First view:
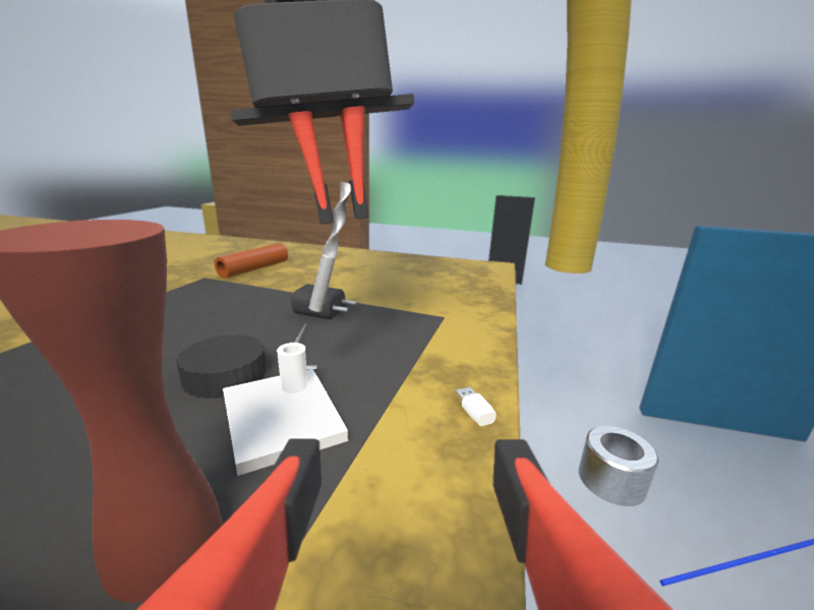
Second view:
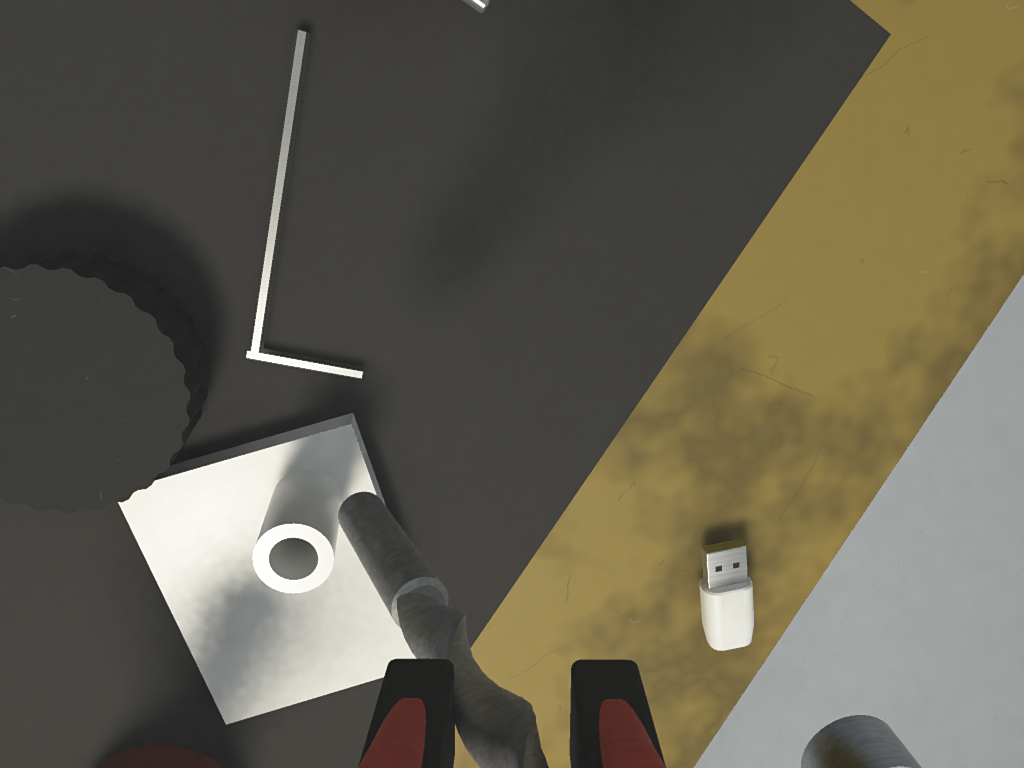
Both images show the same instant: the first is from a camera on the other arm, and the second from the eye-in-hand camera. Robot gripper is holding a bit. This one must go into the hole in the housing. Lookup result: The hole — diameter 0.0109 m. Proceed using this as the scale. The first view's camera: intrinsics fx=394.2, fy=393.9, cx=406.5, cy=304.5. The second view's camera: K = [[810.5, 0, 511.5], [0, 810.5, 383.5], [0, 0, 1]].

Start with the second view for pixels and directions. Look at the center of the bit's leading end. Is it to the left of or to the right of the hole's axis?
Right

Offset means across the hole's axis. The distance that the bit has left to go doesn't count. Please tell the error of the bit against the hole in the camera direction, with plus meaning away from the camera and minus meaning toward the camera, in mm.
-24 mm

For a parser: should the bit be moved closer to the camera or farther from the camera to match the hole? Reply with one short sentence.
It should be moved farther from the camera.

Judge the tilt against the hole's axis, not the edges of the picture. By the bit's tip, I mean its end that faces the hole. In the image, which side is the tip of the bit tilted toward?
Left

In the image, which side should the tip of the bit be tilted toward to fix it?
Right

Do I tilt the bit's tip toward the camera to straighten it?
Yes.

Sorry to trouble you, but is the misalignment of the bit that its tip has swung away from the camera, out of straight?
Yes
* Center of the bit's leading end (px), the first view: [315, 310]
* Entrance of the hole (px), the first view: [291, 349]
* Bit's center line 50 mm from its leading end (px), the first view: [332, 241]
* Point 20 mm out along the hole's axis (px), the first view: [288, 321]
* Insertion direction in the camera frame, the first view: [-0.03, 0.93, 0.38]
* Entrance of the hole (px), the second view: [293, 559]
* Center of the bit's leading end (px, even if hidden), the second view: [360, 512]
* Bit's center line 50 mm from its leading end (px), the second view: [442, 639]
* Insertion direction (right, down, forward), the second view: [-0.13, -0.32, 0.94]
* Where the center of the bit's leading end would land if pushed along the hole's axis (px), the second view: [364, 472]
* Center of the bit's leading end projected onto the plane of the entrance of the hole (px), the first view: [316, 333]

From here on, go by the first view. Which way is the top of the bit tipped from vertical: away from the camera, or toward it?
away

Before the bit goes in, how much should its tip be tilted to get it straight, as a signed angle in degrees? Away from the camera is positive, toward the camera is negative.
+4°

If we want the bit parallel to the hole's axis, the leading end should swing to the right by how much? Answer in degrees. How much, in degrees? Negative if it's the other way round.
16

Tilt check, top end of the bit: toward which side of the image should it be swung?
Left
